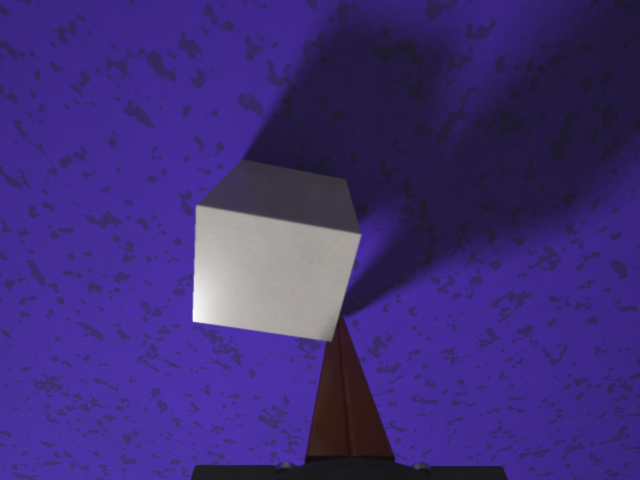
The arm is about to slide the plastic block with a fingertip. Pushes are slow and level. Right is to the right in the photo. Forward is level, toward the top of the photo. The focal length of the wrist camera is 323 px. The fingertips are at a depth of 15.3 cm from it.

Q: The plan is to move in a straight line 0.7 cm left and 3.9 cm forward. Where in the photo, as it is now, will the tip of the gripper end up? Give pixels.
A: (321, 249)

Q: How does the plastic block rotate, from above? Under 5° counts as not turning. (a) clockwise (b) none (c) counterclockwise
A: c

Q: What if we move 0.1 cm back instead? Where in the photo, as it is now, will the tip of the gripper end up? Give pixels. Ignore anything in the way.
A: (336, 323)
